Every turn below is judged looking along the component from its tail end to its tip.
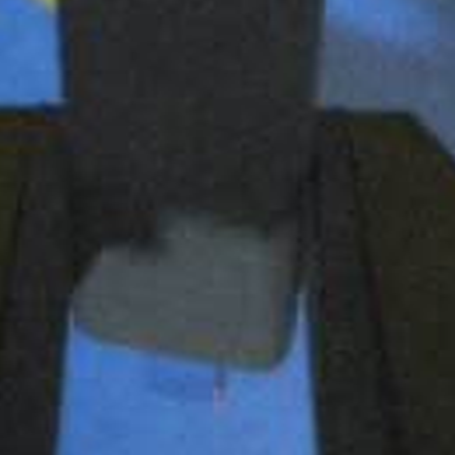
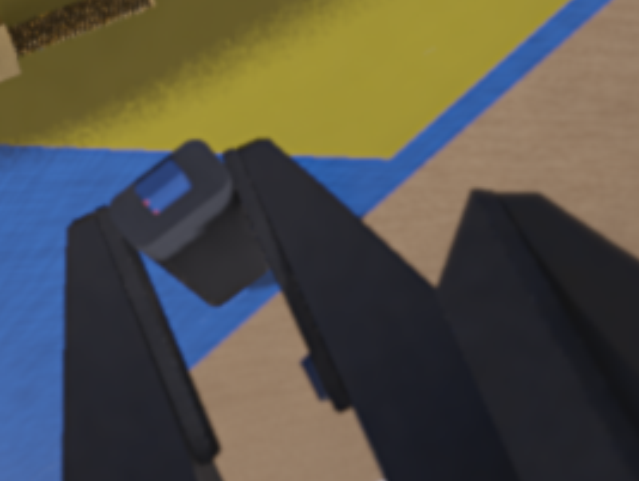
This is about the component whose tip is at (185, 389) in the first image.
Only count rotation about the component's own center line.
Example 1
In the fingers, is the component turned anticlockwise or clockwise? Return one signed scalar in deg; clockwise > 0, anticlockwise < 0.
14
